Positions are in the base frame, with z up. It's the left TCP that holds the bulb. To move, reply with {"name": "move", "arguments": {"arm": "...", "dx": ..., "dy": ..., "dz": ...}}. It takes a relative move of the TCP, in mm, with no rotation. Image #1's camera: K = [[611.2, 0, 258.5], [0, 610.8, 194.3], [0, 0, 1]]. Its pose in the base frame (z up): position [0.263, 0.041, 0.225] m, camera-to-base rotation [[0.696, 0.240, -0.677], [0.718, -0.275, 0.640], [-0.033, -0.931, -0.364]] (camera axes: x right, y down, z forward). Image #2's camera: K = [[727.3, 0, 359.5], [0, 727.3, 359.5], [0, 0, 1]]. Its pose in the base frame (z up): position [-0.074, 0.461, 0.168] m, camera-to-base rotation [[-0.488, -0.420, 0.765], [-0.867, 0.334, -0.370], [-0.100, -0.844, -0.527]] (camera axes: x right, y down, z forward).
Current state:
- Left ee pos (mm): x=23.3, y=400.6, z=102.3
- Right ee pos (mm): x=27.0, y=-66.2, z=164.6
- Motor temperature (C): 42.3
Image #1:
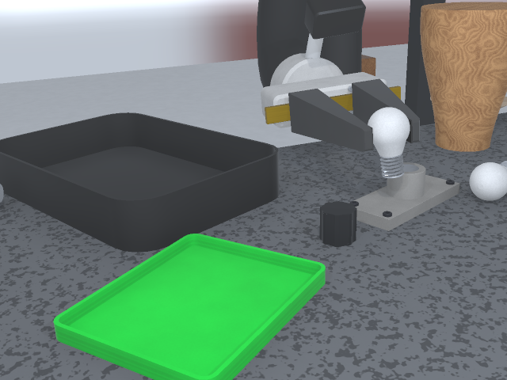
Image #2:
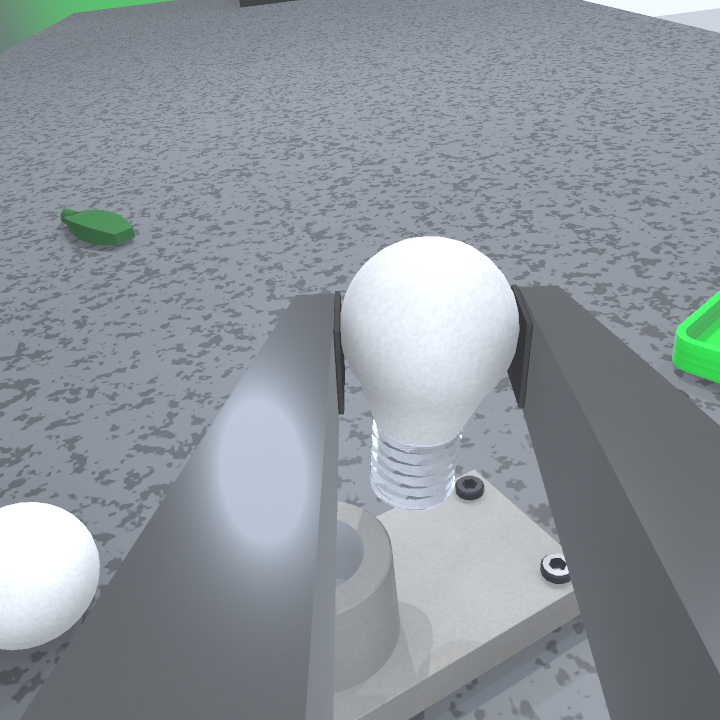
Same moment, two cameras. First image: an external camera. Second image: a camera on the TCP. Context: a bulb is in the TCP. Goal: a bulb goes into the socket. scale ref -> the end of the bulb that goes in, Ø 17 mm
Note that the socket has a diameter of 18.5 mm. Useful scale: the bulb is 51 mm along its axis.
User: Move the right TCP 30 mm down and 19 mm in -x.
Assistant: {"name": "move", "arguments": {"arm": "right", "dx": -19.0, "dy": 0.0, "dz": -30.0}}
